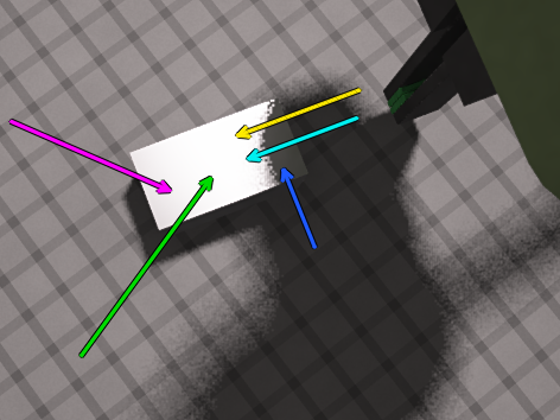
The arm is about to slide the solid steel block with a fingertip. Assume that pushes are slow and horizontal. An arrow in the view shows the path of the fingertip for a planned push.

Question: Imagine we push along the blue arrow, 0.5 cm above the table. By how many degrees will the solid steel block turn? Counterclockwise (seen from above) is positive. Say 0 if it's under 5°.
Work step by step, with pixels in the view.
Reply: The push goes from (314, 246) to (283, 170).
In the view, it goes mostly up.
The center of mass is at (218, 171).
The push's line passes right of the center of mass.
Pushing up, right of the center of mass, turns it counterclockwise.
Answer: 22
